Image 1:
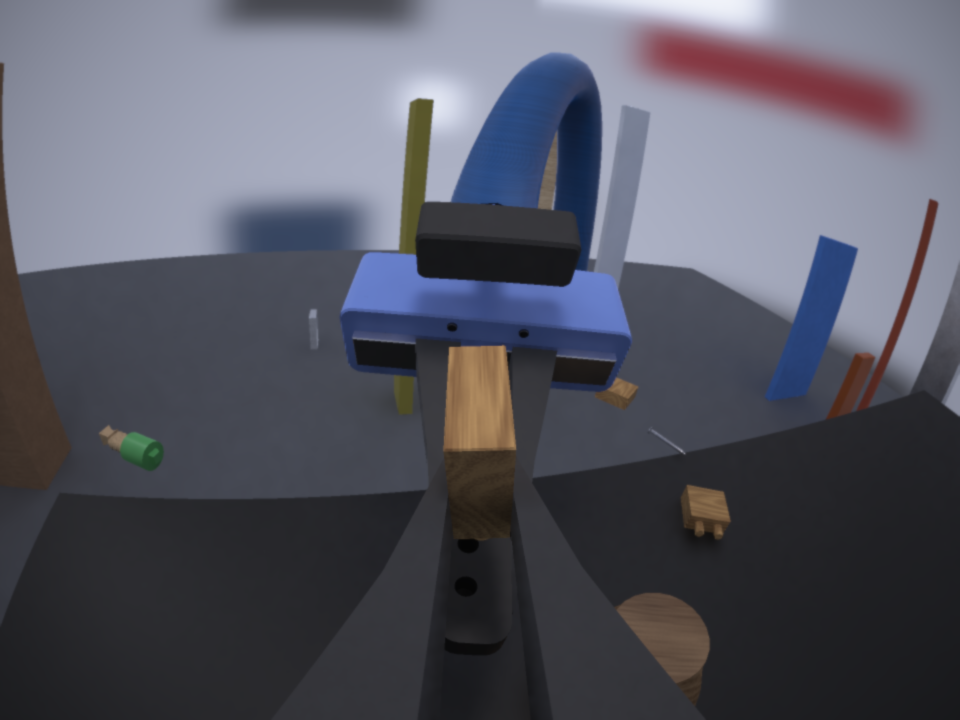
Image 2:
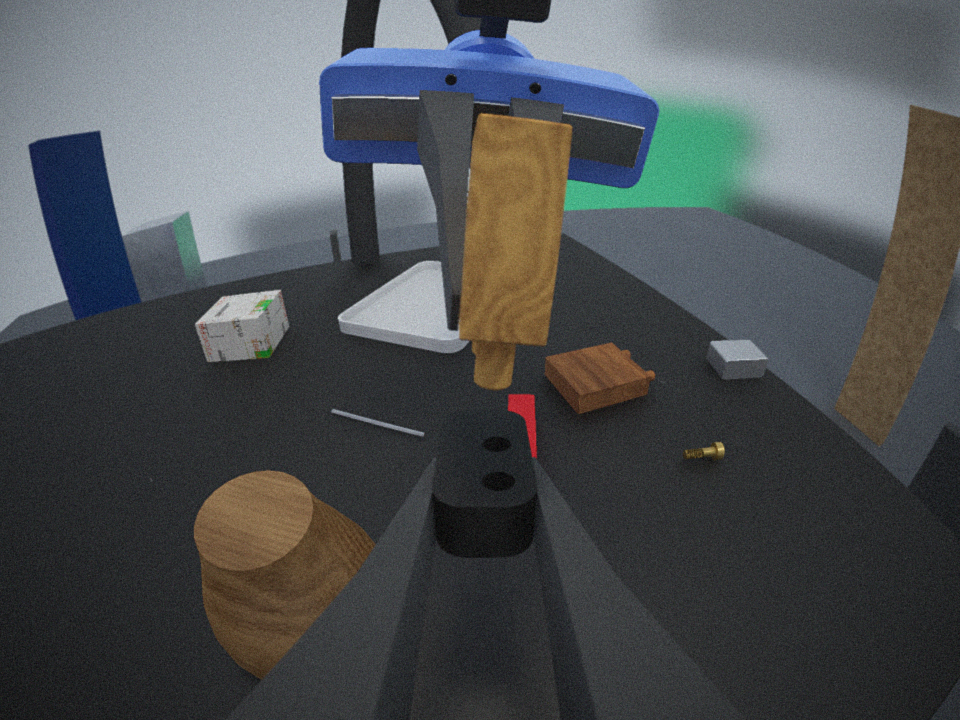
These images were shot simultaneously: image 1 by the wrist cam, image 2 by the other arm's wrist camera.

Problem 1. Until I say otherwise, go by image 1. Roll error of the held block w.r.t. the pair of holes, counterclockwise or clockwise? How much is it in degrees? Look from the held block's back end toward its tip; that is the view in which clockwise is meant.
2 degrees counterclockwise

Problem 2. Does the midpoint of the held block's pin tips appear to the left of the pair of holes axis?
No

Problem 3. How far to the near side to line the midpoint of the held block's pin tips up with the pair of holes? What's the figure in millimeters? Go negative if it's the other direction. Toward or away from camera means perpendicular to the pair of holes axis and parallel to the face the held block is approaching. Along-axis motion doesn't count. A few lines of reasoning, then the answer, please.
Image 1: tip at (481, 507), pair of holes at (467, 564)
Image 2: tip at (489, 367), pair of holes at (497, 461)
Let g be the gap along the axis, d the offset away from image 1's camera, and s the offset to the right in image 1
s ≈ 1.3 mm
In image 1 it looks 18.1 mm out along the axis: 0.44 g + 0.9 d - 0.01 s = 18.1
In image 2 it looks 19.6 mm out along the axis: 0.83 g - 0.55 d + 0.04 s = 19.6
Solving: g = 27.9 mm, d = 6.5 mm
Answer: 6.5
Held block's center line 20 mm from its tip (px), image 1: (480, 467)
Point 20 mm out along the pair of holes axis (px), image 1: (471, 537)
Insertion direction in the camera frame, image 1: [-0.08, 0.78, 0.62]
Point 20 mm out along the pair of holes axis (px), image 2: (498, 388)
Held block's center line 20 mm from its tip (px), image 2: (499, 273)
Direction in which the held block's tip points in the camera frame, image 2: [-0.09, 0.93, 0.35]
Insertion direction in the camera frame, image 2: [0.02, 0.94, 0.35]
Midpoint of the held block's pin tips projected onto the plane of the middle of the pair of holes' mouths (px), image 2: (489, 476)
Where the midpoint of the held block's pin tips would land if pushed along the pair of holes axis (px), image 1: (473, 549)

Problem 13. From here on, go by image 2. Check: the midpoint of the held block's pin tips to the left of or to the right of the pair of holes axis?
Left

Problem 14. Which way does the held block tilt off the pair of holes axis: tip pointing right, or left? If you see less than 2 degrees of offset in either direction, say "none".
Left

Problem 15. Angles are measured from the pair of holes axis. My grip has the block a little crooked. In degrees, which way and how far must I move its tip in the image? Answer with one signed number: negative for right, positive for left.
-6°
